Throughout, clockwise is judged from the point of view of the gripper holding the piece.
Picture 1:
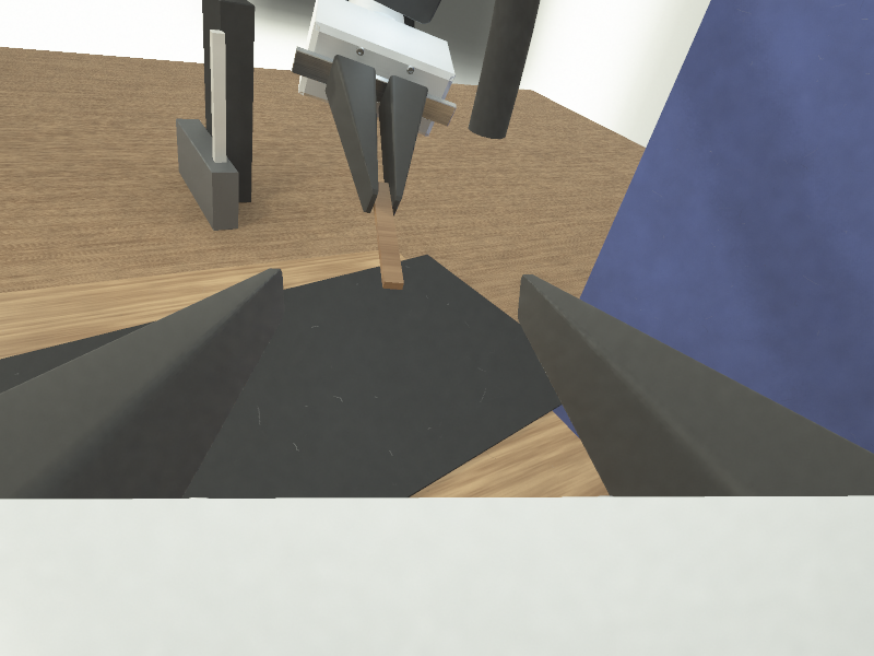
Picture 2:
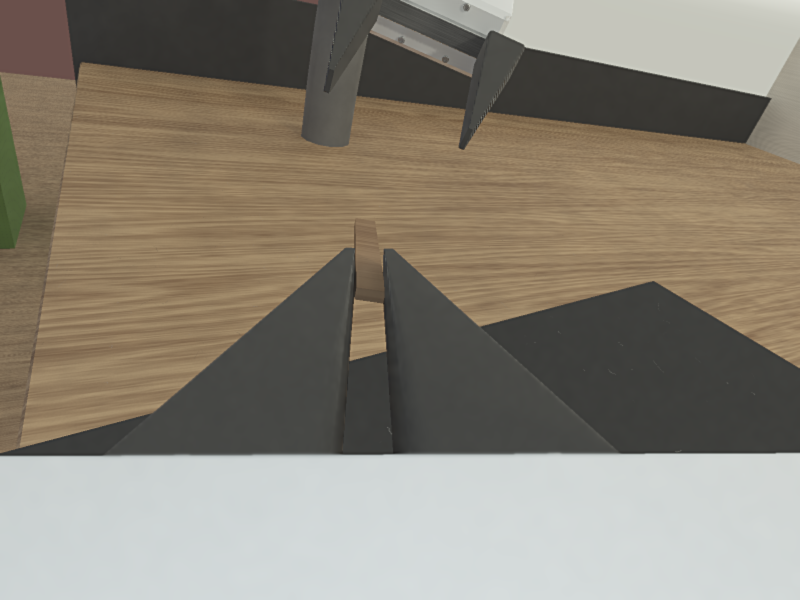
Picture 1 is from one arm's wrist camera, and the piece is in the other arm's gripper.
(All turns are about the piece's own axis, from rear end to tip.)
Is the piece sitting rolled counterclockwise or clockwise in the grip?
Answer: Clockwise
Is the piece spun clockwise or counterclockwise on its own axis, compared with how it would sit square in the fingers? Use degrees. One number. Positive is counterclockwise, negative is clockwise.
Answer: -9
